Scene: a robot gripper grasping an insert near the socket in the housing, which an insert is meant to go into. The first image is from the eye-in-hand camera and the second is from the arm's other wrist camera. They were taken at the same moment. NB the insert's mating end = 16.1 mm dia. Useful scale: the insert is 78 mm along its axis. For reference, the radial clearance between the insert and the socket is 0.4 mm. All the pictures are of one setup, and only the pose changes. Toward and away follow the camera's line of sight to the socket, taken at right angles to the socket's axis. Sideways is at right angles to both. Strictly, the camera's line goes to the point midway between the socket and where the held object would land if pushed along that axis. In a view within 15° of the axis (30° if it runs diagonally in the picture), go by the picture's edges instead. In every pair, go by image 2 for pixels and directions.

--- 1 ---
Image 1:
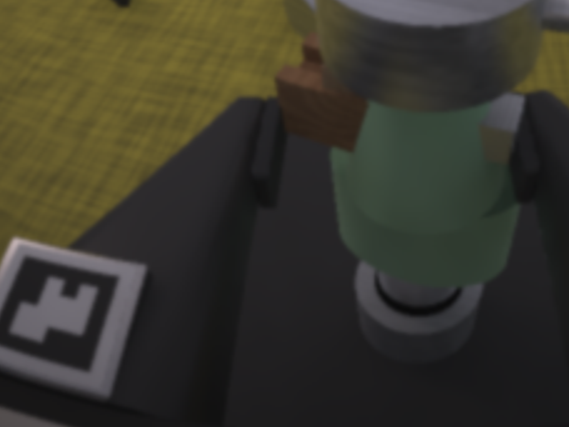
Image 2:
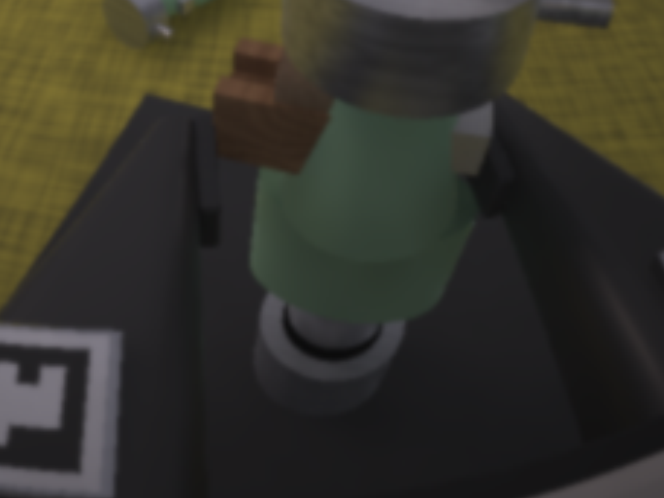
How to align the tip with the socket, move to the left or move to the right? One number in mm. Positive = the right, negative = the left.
0
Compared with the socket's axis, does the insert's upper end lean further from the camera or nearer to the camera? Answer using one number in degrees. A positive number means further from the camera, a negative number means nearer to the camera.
0.0
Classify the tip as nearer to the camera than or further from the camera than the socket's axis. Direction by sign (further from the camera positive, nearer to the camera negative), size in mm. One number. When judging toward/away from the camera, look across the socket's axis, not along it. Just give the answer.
0
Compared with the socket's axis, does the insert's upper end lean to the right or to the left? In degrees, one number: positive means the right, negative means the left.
0.0

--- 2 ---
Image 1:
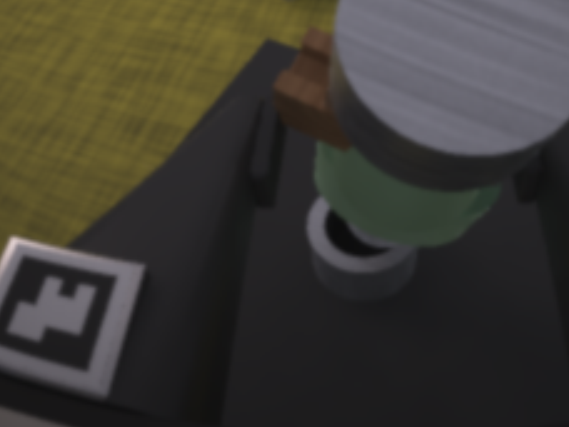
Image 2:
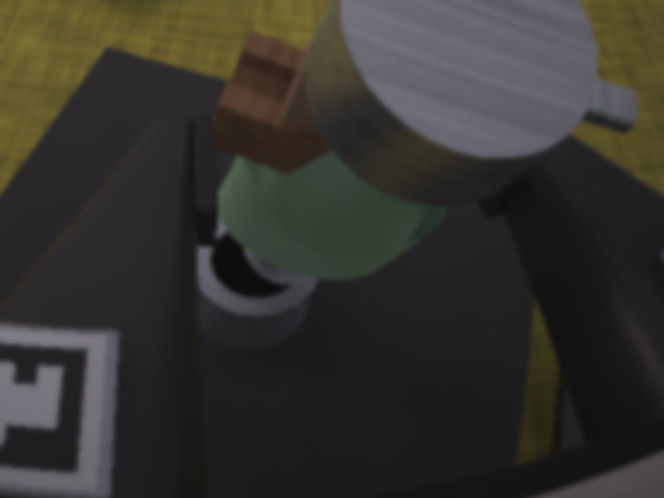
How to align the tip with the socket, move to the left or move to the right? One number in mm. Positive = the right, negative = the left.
-4
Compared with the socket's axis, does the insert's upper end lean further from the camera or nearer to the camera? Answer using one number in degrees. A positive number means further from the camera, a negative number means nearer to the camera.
-13.7
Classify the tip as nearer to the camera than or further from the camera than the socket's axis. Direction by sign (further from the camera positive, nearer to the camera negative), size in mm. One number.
-1
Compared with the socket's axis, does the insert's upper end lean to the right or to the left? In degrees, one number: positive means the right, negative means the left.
+10.2

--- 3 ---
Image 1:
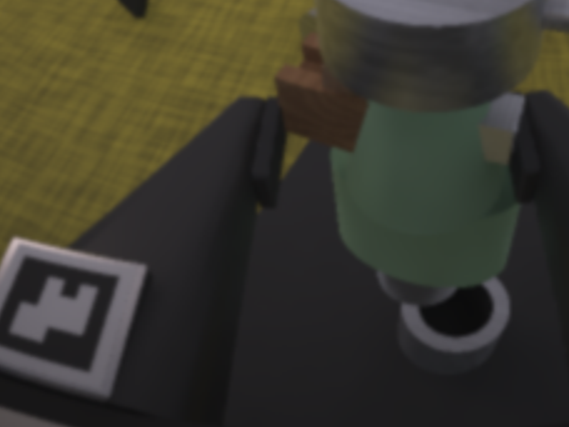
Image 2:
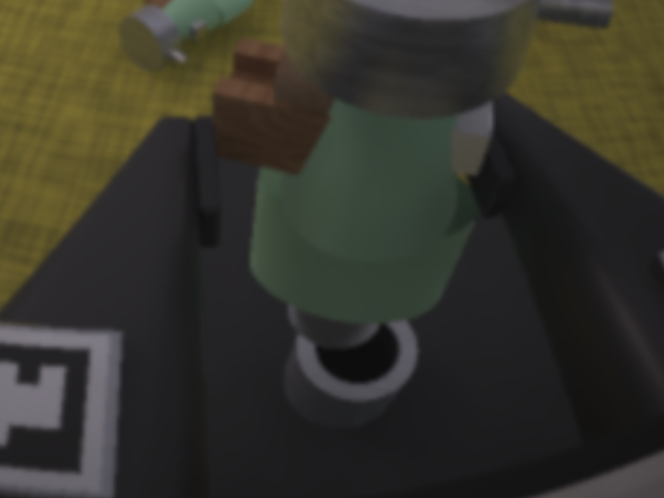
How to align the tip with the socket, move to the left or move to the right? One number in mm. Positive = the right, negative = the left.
+7
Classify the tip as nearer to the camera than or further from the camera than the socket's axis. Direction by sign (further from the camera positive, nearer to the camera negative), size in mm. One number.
-9
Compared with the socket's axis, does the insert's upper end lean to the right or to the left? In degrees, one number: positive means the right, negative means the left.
-3.1

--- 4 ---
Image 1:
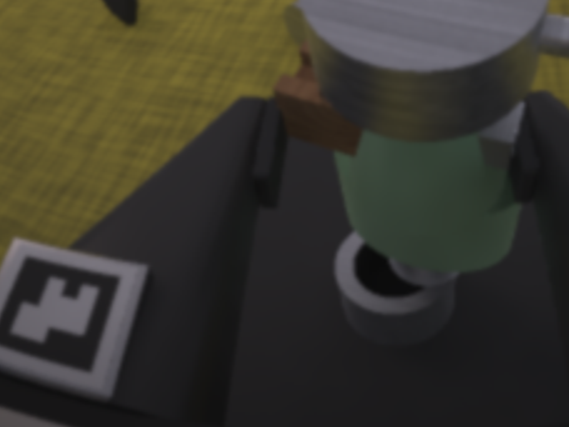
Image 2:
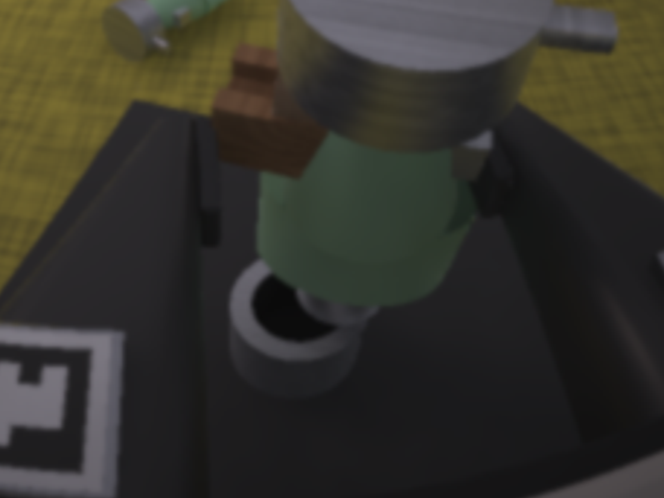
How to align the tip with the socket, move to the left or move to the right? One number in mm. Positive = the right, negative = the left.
-7
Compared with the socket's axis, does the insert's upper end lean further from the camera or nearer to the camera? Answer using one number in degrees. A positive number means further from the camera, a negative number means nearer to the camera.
-8.4
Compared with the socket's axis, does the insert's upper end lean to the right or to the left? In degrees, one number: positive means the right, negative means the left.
+2.2
